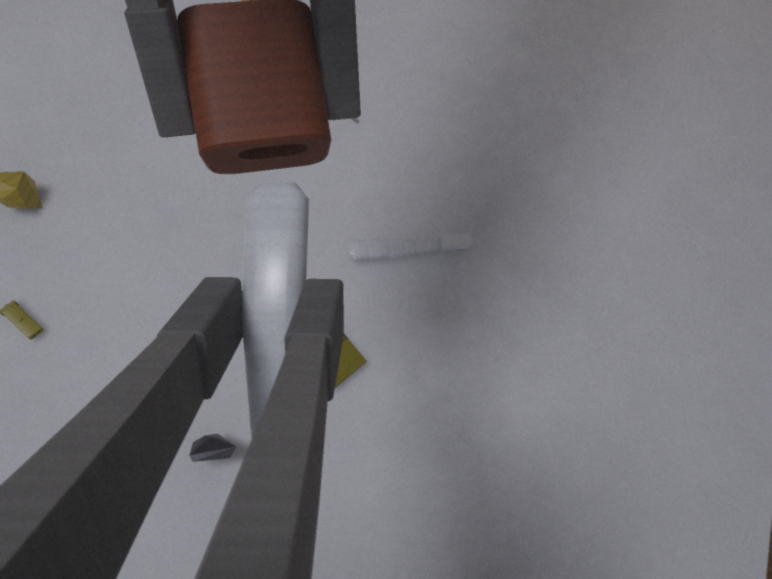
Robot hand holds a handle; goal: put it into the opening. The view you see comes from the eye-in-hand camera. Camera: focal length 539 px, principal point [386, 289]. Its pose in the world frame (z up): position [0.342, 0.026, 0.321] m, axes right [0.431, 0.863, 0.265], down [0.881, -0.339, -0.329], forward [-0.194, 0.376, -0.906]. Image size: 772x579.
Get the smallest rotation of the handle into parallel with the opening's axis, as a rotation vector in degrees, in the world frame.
[4, 2, 11]
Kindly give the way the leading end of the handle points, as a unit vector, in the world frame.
[-0.89, 0.40, 0.22]
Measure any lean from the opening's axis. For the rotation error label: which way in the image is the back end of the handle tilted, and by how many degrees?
Left, 11.0°
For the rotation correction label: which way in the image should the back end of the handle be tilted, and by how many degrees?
Right, 11.0°
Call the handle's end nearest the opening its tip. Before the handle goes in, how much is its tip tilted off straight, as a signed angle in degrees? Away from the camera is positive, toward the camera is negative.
+5.1°
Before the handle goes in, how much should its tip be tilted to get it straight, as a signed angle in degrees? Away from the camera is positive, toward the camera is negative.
-5.1°
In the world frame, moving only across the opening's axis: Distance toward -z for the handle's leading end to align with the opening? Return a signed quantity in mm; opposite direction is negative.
2
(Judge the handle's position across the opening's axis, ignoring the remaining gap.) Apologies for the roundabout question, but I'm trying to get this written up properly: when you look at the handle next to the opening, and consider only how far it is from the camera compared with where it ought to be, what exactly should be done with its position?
Move it farther from the camera
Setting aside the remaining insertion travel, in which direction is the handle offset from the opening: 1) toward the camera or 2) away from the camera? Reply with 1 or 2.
1
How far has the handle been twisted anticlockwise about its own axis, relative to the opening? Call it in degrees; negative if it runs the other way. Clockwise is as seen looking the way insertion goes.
12.5
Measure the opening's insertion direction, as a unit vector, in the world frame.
[-0.94, 0.20, 0.28]
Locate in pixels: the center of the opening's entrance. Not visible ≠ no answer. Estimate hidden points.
[273, 151]
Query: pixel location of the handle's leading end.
[278, 184]
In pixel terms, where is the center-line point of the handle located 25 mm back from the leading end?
[275, 276]
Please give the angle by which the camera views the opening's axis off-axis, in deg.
74.1
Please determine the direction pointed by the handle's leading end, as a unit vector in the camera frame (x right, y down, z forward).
[0.02, -0.99, 0.12]
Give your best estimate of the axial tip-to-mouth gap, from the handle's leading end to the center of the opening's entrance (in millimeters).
9
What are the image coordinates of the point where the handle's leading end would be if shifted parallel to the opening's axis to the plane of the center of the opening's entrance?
[273, 149]
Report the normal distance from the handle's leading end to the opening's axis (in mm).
2
